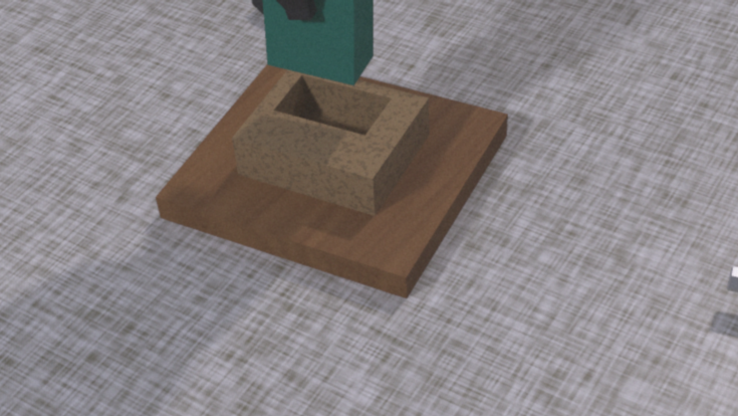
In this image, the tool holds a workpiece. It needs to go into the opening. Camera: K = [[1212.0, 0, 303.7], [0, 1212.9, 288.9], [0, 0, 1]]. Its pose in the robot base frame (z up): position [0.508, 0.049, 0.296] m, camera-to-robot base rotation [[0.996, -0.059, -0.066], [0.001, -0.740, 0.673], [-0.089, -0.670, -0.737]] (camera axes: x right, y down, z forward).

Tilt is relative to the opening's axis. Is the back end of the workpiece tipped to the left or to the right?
right
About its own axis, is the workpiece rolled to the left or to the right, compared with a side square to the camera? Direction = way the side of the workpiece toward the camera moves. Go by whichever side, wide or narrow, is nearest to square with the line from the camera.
left
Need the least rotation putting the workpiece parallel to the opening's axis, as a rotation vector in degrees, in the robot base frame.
[1, -3, 0]
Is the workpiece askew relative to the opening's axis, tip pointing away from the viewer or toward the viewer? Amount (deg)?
toward, 1°
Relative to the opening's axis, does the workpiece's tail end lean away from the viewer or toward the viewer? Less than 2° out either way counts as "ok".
ok
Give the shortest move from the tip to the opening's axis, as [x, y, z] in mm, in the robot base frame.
[2.8, 3.6, 0.0]
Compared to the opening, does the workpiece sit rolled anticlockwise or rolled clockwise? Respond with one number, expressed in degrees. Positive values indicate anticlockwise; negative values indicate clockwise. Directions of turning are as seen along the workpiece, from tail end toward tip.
4
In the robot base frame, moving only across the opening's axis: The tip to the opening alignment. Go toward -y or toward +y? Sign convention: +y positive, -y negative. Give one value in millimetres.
4
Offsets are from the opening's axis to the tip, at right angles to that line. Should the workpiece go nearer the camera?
No
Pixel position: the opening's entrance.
[332, 104]
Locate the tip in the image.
[320, 61]
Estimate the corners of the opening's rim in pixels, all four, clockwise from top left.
[301, 74], [391, 98], [365, 135], [273, 110]
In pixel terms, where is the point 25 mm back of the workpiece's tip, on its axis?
[318, 2]
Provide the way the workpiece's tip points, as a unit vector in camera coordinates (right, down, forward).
[0.03, 0.68, 0.73]
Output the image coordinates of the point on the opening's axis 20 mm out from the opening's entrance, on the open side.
[328, 61]
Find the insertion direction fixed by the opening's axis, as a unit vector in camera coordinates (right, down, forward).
[0.09, 0.67, 0.74]
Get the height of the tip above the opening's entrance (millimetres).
23 mm
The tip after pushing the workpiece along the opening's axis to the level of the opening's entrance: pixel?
[325, 111]
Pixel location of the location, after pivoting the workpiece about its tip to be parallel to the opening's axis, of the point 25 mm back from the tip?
[314, 2]
